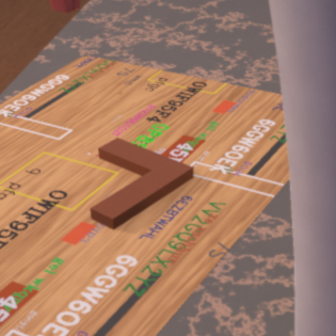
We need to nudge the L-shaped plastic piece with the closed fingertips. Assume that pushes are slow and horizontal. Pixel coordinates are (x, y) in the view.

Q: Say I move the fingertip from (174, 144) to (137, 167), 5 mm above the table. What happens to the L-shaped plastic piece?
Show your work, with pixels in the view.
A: In the view, it goes mostly left.
The center of mass is at (140, 178).
The push's line passes above the center of mass.
Pushing left, above the center of mass, turns it counterclockwise.
Answer: It slides, and turns counterclockwise by about 10° (seen from above).
